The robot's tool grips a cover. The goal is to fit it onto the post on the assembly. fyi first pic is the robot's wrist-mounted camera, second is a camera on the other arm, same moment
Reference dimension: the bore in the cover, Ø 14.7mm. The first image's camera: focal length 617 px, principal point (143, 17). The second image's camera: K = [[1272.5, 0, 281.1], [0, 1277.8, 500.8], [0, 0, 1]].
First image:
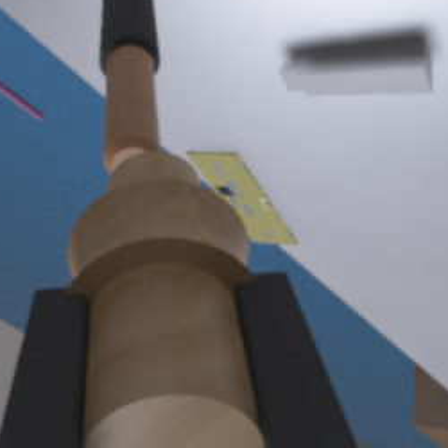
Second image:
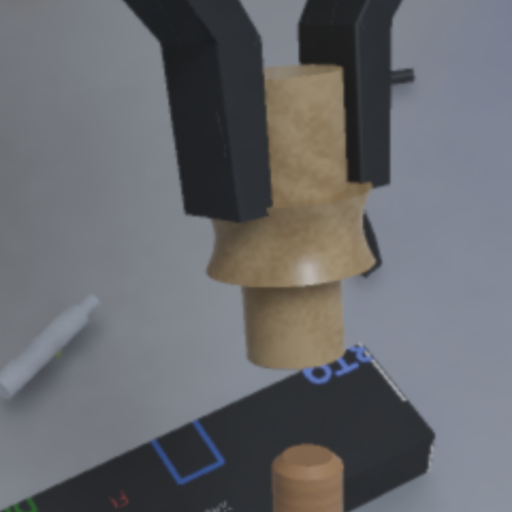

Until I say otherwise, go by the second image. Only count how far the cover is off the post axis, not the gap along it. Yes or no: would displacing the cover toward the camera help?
Yes
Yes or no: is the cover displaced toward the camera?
No
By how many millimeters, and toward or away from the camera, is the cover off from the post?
9.0 mm away from the camera.
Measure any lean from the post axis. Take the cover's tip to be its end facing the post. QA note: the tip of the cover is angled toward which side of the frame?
Right
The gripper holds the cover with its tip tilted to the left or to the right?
The tip is tilted to the right.
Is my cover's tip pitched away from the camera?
No.
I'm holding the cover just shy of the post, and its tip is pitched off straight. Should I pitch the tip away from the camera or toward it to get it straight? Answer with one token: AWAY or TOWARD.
AWAY
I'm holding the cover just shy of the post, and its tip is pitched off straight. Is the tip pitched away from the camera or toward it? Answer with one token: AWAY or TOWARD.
TOWARD
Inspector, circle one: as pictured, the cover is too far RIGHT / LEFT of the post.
Left
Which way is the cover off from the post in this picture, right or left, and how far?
Left, 2.5 mm
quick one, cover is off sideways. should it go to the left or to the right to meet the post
to the right
